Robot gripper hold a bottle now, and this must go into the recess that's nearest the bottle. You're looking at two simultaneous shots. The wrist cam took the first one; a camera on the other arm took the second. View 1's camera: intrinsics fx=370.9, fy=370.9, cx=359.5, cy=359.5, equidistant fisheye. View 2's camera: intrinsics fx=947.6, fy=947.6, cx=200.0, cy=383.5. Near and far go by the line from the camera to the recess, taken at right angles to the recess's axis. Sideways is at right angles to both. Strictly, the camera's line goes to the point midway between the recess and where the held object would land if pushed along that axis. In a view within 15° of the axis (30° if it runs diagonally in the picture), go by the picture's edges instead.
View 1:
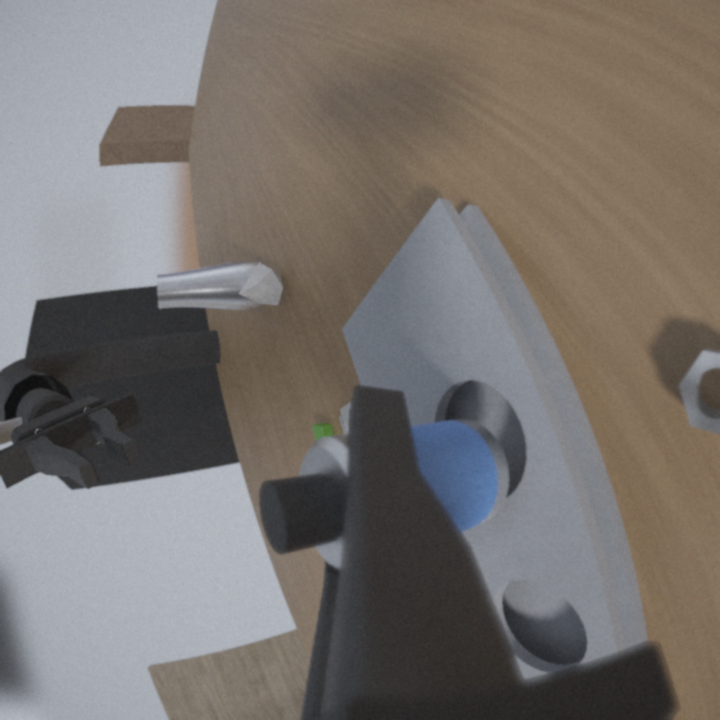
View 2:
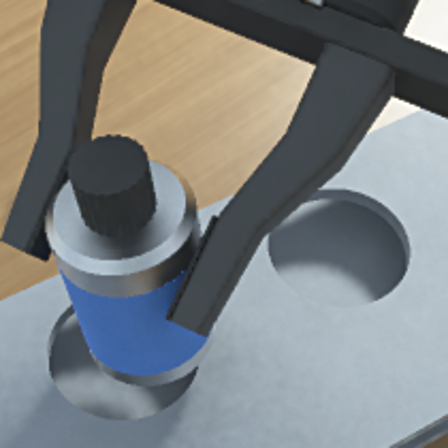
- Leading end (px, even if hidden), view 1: [468, 471]
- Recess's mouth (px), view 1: [475, 443]
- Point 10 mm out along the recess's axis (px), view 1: [450, 452]
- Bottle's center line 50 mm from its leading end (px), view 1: [308, 511]
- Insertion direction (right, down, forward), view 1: [0.87, -0.12, 0.49]
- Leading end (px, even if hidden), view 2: [152, 335]
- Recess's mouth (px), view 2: [123, 350]
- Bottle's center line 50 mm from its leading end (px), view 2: [115, 193]
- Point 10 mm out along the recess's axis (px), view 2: [122, 329]
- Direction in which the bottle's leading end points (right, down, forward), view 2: [0.10, 0.50, 0.86]
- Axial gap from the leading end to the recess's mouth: 4.4 mm
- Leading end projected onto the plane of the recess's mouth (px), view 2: [152, 344]
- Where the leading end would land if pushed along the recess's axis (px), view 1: [479, 466]
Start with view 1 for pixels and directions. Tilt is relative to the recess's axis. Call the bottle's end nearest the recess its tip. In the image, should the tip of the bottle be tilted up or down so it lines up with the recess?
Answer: up
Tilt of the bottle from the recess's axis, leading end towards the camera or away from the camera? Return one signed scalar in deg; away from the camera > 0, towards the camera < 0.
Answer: 7
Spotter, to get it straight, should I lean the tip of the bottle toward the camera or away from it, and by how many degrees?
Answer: Toward the camera, 7°
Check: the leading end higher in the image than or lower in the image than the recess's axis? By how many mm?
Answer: Lower, 6.9 mm
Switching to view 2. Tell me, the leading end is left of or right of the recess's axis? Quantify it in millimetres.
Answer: Right, 7.1 mm
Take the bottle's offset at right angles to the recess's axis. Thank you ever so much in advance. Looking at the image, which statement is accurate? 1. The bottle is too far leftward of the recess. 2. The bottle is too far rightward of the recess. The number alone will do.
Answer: 2
